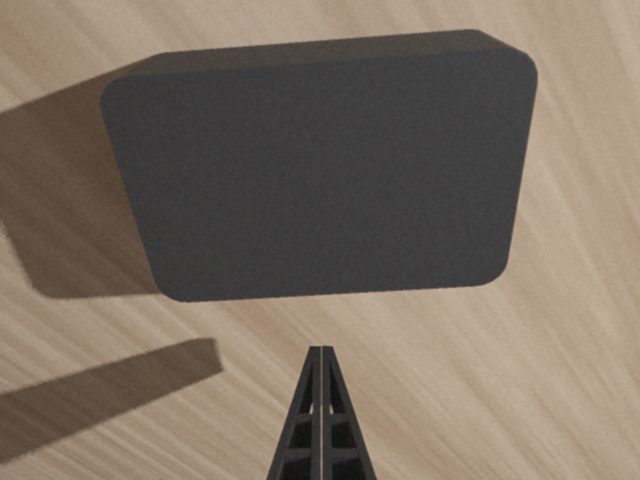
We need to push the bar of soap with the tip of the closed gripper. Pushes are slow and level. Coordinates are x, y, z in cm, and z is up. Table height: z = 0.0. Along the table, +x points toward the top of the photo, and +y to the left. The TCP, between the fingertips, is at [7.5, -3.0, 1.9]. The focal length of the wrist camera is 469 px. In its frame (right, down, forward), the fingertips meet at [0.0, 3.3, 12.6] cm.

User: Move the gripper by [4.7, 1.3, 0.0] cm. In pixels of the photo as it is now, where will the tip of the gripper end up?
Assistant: [260, 210]

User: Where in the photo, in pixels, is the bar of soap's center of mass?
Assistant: [322, 172]

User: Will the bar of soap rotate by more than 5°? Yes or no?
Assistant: Yes

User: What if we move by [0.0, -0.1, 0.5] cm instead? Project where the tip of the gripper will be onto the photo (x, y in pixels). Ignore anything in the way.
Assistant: [325, 380]

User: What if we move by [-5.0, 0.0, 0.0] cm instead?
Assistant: [321, 475]
